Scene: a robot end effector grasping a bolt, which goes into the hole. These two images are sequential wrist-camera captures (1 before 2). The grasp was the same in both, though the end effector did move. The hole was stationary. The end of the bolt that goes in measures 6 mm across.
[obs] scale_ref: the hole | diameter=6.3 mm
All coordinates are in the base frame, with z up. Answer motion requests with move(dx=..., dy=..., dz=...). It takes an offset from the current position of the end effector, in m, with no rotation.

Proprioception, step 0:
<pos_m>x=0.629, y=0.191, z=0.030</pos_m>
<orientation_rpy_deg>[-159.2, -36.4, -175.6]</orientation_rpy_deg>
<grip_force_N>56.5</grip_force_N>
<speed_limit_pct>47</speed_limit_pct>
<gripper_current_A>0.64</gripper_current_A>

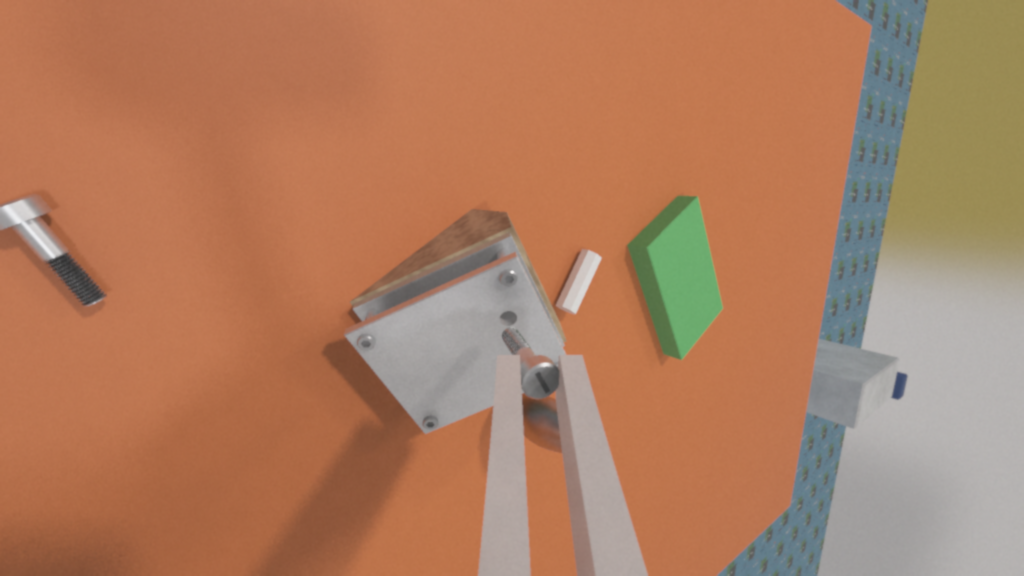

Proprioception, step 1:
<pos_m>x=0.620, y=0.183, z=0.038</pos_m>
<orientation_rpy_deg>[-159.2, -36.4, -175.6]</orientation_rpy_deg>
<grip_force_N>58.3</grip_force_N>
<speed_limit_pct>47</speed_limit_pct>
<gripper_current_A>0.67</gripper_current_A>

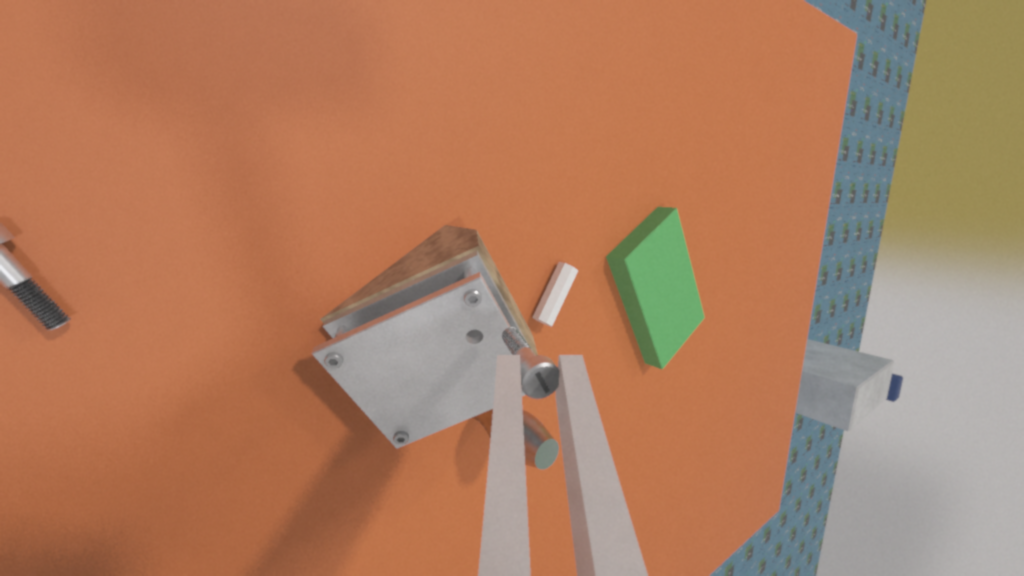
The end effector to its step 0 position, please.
move(dx=0.009, dy=0.008, dz=-0.008)
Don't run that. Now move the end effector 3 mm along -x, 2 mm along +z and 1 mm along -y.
move(dx=-0.003, dy=-0.001, dz=0.002)
